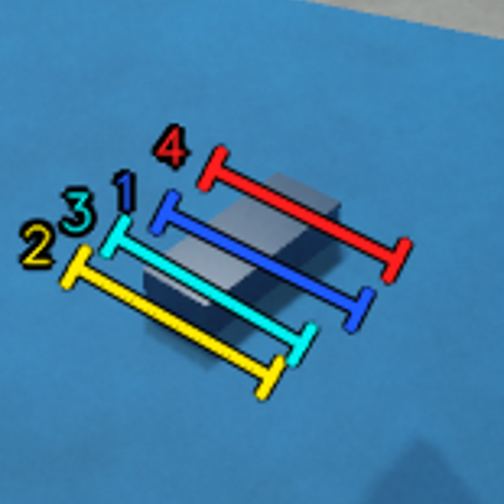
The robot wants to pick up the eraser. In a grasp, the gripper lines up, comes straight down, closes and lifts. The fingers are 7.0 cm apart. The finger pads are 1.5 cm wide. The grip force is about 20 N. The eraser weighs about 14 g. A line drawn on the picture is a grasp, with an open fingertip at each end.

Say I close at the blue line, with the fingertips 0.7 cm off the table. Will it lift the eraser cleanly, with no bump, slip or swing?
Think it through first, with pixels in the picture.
Open fingertips: (164, 212) and (359, 309)
Way in: clear.
The fingers overlap it by 0.6 cm from their tips.
Width at the pads: 2.3 cm
Once gripped, the pads press on it head-on.
Weight: about 14 g
Center of mass: (244, 252), 0.1 cm horizontally from the middle of where it's gripped
The pads can hold that.
Answer: Yes
